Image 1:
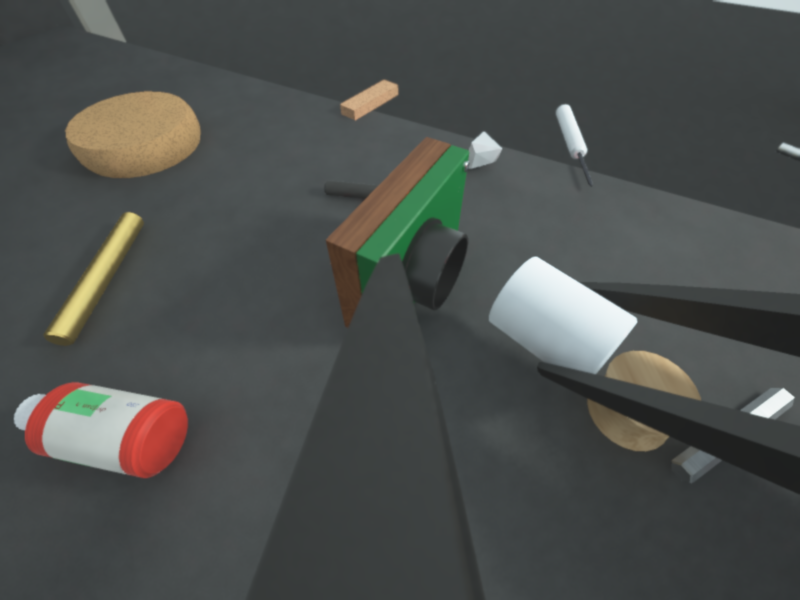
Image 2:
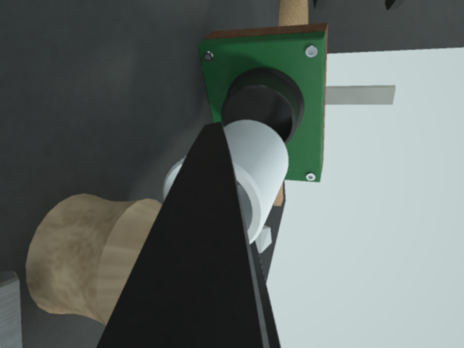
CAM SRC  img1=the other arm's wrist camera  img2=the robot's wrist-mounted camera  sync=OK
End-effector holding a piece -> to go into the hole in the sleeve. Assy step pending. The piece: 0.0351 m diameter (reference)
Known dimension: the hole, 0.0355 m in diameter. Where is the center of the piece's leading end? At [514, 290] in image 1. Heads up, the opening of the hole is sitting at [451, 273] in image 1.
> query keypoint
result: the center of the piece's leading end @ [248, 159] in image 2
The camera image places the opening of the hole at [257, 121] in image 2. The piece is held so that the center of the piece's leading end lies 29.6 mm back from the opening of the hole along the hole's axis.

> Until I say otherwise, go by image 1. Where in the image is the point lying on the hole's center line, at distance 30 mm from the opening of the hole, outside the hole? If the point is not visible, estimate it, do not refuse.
[511, 298]

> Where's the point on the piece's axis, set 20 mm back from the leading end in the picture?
[552, 317]

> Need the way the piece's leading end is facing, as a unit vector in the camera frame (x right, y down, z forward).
[-0.70, -0.56, 0.44]

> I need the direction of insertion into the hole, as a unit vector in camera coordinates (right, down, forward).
[-0.87, -0.39, 0.30]

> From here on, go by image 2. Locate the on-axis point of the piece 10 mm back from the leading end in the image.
[242, 167]

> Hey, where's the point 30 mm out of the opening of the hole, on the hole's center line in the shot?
[241, 155]

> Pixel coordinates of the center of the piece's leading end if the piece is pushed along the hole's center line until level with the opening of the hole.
[262, 125]

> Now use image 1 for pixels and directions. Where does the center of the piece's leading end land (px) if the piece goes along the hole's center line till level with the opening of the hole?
[453, 266]

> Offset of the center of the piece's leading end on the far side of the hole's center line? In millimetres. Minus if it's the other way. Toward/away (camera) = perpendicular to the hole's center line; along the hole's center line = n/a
-1

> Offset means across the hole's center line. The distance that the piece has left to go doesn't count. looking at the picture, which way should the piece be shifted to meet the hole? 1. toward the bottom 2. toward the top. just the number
1

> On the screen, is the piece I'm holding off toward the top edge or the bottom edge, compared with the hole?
top

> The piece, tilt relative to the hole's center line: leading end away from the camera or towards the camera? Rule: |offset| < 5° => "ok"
away

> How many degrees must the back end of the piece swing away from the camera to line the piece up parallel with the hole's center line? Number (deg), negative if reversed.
10.6

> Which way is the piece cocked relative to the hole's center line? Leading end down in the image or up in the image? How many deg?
11.9° up

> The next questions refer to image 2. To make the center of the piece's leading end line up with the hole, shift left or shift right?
left
